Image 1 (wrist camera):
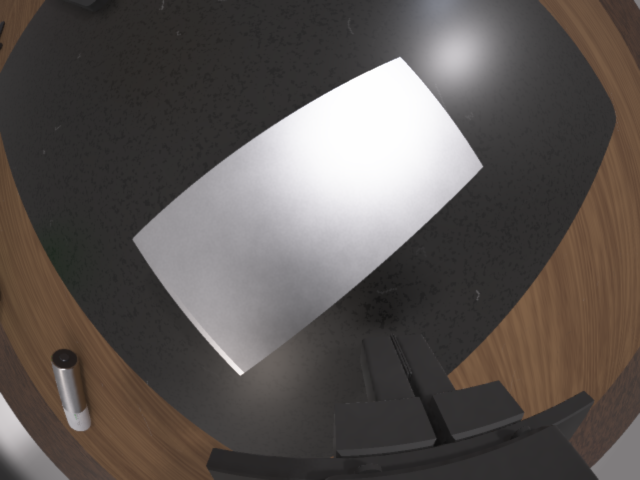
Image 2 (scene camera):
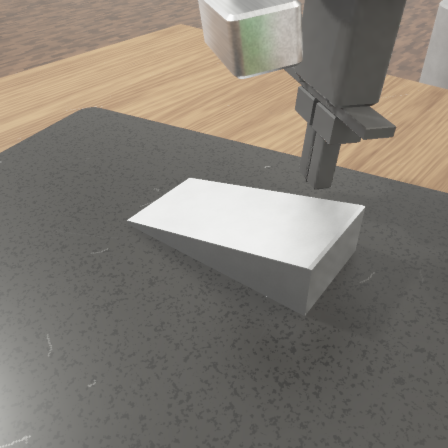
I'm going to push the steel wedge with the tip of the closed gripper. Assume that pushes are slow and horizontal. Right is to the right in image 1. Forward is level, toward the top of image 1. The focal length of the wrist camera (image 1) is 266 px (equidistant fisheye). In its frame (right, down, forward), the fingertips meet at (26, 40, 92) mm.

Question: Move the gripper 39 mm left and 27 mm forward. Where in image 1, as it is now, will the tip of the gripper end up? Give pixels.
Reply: (282, 278)

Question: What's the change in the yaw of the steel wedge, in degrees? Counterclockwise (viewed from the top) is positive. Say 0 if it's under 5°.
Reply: -20

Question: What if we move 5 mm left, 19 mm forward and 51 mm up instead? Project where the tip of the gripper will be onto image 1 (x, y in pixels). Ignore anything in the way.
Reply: (434, 396)
